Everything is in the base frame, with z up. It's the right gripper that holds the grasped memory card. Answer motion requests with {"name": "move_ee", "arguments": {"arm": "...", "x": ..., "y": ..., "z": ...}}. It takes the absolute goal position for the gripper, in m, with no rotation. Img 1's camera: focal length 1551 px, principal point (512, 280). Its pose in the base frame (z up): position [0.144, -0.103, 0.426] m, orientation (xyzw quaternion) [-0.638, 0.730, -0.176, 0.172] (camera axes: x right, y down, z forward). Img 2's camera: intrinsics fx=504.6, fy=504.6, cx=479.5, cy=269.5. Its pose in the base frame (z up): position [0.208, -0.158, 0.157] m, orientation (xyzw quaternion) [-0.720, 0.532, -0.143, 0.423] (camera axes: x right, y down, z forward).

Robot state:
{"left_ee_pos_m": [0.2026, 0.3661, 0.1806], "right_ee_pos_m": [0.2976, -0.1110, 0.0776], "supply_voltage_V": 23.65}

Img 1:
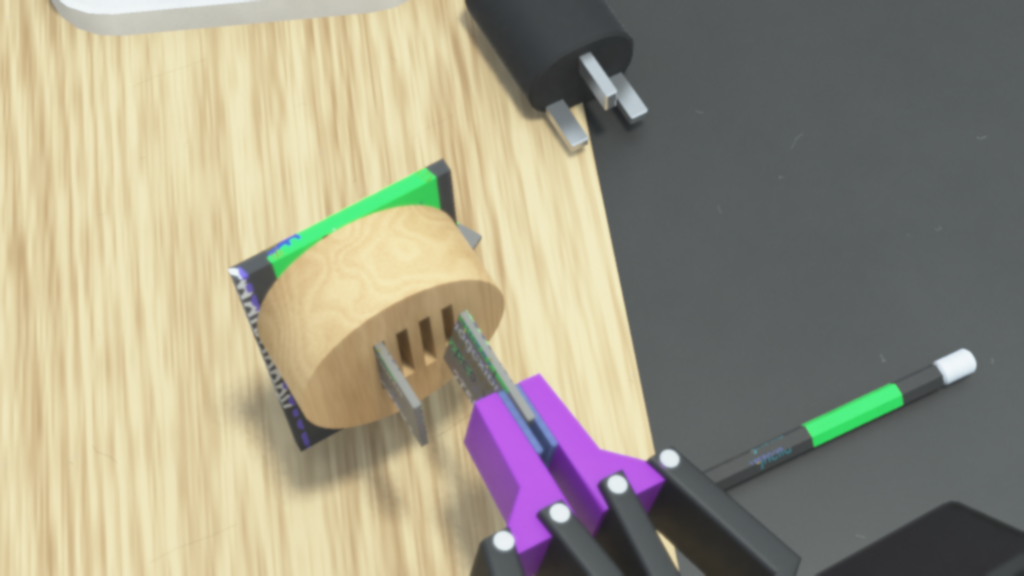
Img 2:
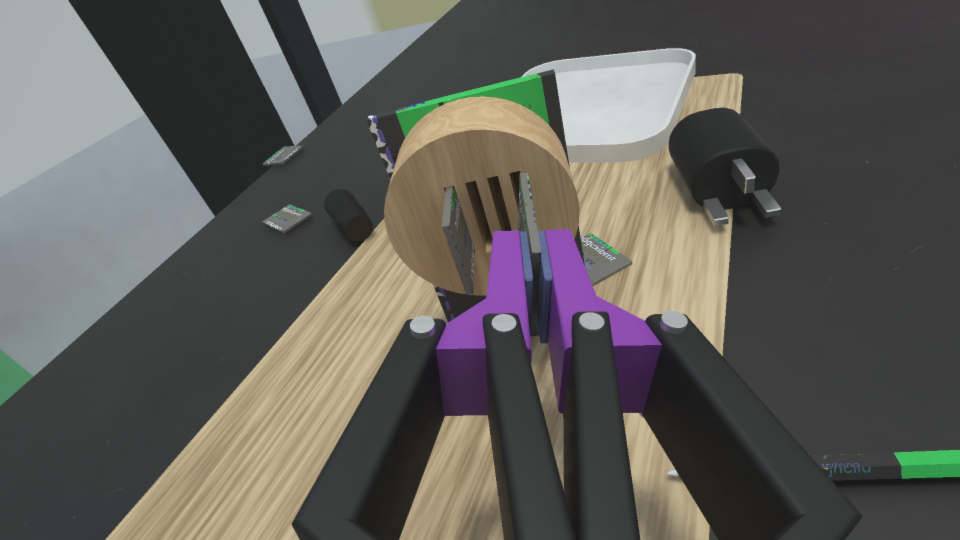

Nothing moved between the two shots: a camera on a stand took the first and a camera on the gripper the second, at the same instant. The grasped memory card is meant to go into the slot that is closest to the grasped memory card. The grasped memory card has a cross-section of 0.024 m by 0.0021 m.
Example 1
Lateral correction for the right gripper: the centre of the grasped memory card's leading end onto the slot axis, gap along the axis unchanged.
{"name": "move_ee", "arguments": {"arm": "right", "x": 0.2976, "y": -0.1111, "z": 0.0755}}
